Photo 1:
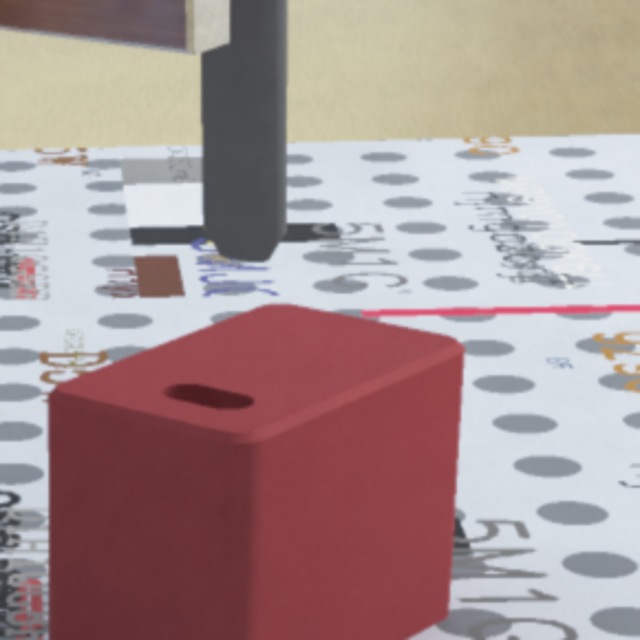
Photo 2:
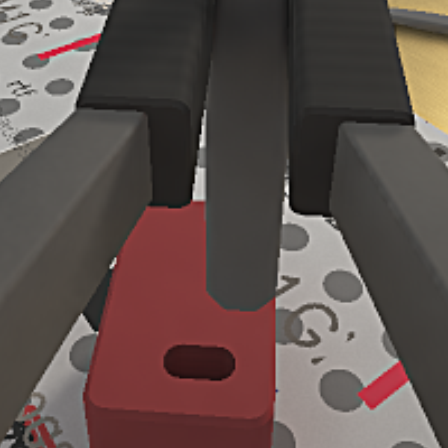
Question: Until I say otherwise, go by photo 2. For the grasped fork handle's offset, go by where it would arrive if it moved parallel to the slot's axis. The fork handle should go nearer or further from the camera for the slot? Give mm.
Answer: Further, 3 mm.
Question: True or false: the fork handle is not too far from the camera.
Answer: True
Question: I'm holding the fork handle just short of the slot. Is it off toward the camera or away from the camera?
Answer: It's off toward the camera.
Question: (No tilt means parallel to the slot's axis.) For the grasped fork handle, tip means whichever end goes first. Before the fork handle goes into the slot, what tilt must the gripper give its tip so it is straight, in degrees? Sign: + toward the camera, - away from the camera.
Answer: +2.9°
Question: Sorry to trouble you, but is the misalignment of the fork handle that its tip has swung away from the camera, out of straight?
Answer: Yes
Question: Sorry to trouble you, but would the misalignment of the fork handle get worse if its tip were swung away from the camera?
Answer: Yes
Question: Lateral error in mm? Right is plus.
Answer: 7 mm
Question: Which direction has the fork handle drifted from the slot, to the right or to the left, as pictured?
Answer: It has drifted to the right.
